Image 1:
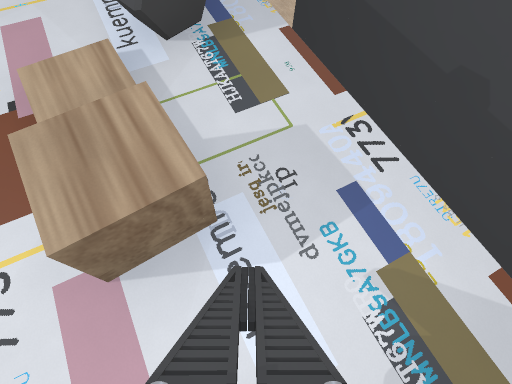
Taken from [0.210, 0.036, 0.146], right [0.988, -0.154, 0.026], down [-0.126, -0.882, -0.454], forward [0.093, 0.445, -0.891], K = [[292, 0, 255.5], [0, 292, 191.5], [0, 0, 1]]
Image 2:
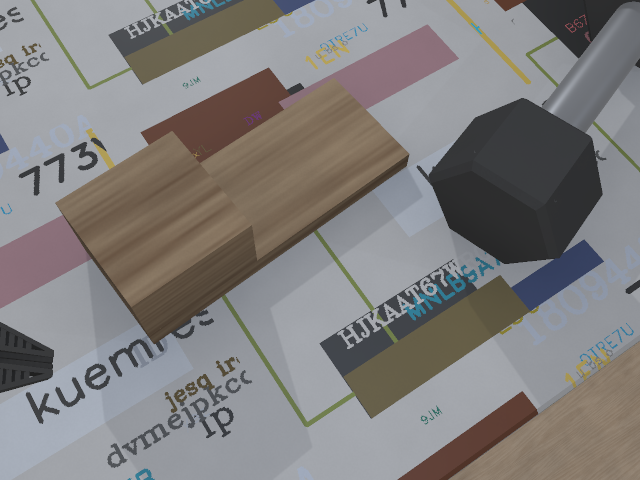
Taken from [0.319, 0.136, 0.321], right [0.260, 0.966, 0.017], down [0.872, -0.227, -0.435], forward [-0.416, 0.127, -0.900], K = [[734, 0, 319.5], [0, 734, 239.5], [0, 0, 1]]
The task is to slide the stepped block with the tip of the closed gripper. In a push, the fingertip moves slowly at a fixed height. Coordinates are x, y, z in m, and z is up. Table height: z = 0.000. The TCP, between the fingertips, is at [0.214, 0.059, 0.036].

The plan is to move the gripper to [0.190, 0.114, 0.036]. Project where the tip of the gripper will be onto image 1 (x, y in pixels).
[177, 155]

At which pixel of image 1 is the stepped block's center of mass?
[114, 156]

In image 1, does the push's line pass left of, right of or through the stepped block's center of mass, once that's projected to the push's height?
Right of it

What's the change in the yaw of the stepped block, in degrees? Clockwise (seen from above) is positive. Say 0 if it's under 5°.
-9

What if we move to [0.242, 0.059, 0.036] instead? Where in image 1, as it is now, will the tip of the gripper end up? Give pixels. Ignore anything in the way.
[322, 260]

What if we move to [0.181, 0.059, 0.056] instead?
[137, 273]

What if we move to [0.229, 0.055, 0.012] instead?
[282, 287]
